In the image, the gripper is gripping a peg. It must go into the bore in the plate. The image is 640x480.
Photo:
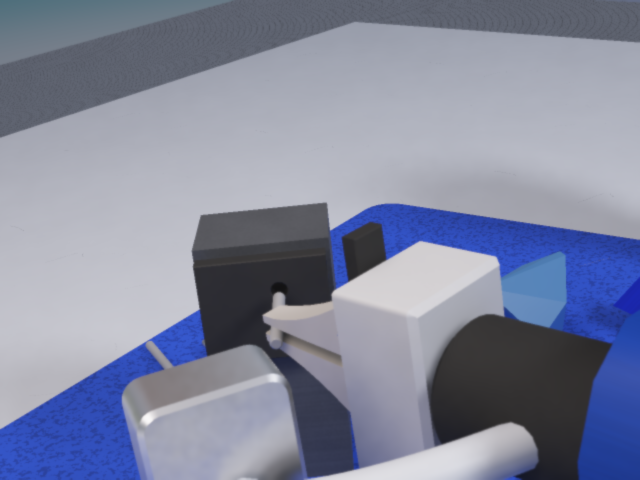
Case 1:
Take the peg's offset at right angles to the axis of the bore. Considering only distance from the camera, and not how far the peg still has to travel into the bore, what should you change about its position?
Move it closer to the camera
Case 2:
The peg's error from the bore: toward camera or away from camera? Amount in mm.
Away from camera, 1 mm.
